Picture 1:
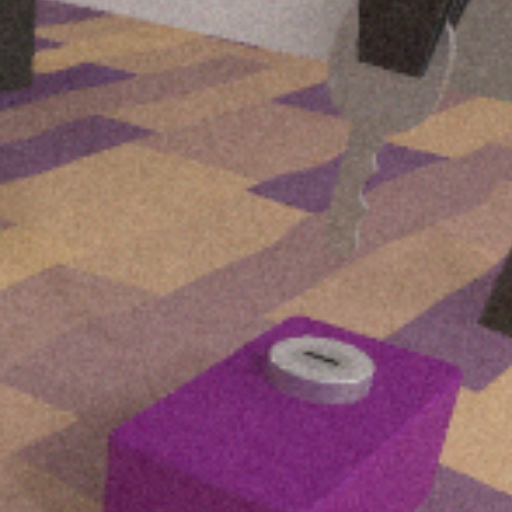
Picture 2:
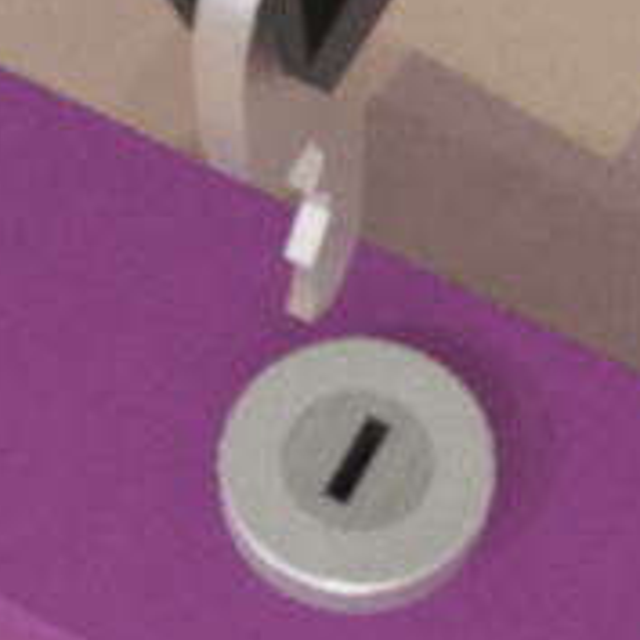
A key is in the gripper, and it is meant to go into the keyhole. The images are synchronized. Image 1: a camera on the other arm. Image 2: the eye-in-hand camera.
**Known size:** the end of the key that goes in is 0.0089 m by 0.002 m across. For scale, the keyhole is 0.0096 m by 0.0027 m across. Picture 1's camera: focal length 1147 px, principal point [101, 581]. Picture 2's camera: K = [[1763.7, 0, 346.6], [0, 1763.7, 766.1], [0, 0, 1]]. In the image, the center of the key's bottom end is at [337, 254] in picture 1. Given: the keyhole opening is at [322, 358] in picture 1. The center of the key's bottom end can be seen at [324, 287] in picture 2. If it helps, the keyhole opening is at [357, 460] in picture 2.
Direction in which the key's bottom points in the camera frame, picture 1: [-0.14, 0.79, 0.60]
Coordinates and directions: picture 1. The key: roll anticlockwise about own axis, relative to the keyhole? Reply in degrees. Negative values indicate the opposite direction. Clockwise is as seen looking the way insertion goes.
2
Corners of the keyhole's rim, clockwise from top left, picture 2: [368, 414], [393, 426], [346, 507], [321, 494]
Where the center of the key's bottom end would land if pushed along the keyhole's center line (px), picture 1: [315, 363]
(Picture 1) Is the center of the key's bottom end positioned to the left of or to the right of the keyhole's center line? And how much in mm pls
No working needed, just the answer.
Left, 1.5 mm
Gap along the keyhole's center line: 28.2 mm
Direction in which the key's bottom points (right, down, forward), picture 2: [-0.01, 0.20, 0.98]
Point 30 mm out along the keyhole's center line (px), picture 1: [345, 243]
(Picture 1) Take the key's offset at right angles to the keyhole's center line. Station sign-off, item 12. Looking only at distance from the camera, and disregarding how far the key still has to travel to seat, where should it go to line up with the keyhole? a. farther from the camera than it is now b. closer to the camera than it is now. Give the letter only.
a
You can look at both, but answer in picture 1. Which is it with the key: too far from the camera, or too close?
Too close to the camera, 3.6 mm.
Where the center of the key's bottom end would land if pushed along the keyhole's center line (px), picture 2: [321, 442]
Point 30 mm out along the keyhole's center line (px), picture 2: [367, 297]
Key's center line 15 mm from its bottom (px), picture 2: [324, 191]
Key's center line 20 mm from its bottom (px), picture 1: [360, 170]
